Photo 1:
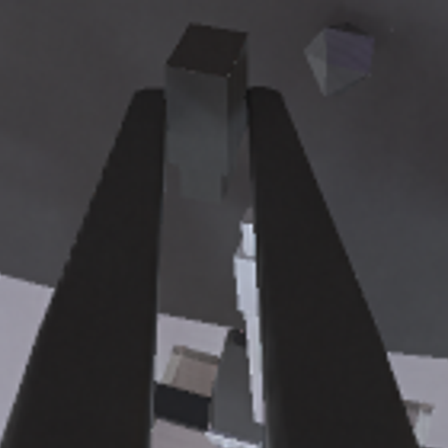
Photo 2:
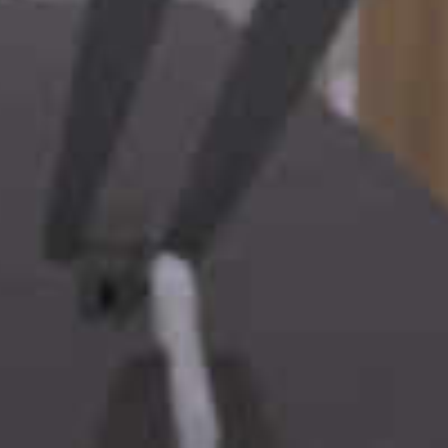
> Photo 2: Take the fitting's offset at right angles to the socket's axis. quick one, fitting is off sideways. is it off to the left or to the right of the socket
to the right
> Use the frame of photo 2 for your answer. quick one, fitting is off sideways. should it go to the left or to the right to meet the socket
to the left
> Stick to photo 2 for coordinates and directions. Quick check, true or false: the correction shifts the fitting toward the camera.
False
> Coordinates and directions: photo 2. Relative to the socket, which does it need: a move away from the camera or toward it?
away
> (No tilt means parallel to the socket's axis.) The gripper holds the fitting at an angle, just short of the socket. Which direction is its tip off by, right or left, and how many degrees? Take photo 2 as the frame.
Left, 4 degrees
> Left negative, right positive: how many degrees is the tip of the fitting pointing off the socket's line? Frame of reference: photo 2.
-4°
